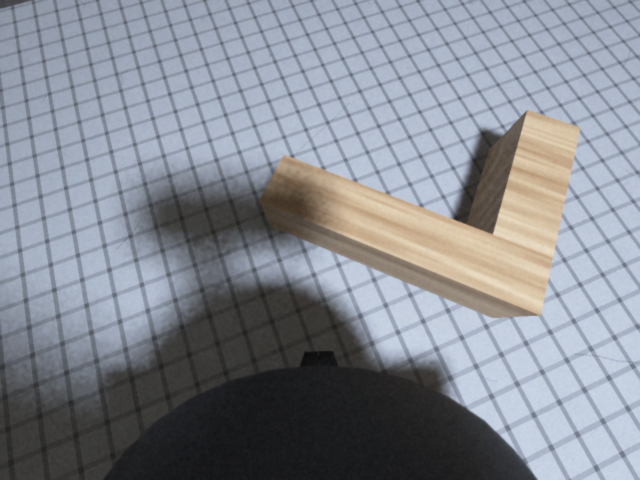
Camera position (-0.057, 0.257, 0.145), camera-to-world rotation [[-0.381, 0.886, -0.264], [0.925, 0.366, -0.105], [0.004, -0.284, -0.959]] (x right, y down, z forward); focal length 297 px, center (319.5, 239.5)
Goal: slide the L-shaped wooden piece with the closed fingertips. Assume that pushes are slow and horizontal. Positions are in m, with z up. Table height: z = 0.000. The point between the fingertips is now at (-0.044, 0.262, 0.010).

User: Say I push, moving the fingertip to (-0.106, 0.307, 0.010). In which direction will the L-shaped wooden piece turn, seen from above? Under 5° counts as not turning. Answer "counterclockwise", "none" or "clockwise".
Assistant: counterclockwise

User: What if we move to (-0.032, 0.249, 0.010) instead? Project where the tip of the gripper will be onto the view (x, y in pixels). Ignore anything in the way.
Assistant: (278, 378)
